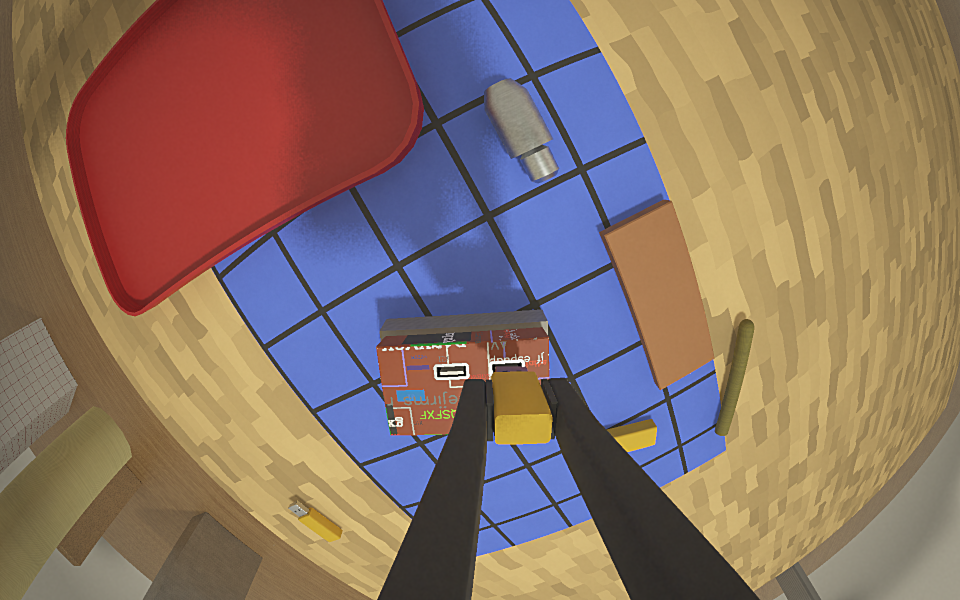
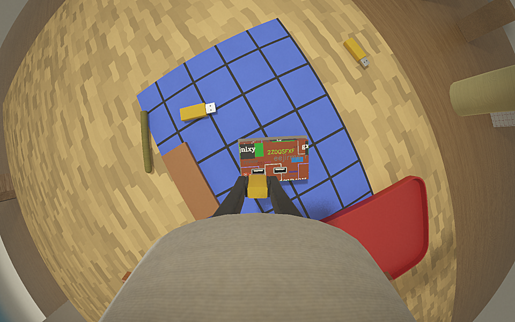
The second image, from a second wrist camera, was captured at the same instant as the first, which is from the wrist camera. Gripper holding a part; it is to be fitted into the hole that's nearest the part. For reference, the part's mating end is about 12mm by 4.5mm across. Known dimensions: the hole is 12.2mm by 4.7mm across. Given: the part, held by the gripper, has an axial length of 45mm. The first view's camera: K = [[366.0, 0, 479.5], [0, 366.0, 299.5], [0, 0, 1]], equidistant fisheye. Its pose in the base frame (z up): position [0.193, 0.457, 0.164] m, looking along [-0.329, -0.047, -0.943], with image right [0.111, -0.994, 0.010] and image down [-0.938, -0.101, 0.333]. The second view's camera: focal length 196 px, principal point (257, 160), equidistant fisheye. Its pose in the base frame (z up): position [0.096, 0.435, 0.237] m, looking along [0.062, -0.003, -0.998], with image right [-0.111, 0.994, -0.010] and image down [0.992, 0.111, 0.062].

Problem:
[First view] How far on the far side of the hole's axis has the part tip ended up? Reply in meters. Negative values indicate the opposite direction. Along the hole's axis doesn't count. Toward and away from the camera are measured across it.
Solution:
-0.002
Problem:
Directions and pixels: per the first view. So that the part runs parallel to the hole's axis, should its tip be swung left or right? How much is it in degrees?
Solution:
0.0 degrees
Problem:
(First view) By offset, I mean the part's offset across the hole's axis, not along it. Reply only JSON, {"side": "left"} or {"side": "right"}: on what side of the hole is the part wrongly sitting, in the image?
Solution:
{"side": "right"}
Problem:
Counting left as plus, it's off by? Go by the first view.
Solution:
-1 mm
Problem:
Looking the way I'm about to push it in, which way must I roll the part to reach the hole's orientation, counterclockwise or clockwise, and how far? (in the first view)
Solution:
Counterclockwise, 3.6°.
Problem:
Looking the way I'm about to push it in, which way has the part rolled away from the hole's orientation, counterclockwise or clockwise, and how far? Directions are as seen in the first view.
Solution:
Clockwise, 3.6°.
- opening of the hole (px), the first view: (507, 368)
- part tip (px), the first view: (510, 371)
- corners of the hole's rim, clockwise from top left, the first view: (491, 364), (521, 362), (522, 372), (492, 374)
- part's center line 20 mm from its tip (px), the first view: (515, 392)
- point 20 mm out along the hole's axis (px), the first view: (510, 387)
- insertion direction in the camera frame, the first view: [0.00, -0.17, 0.98]
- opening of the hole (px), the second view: (258, 171)
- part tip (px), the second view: (257, 175)
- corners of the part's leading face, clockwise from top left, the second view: (251, 173), (263, 173), (263, 177), (251, 177)
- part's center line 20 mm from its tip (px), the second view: (257, 182)
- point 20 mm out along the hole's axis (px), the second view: (258, 177)
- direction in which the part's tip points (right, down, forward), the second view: [0.00, -0.22, 0.97]
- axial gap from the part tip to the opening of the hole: 0.008 m
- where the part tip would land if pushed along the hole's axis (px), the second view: (257, 173)
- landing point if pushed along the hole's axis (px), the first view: (509, 364)
